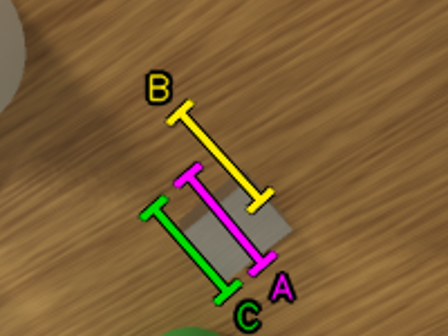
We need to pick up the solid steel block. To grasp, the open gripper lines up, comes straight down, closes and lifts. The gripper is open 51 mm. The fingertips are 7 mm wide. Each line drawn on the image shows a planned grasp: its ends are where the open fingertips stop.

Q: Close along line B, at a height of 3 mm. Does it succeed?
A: No.
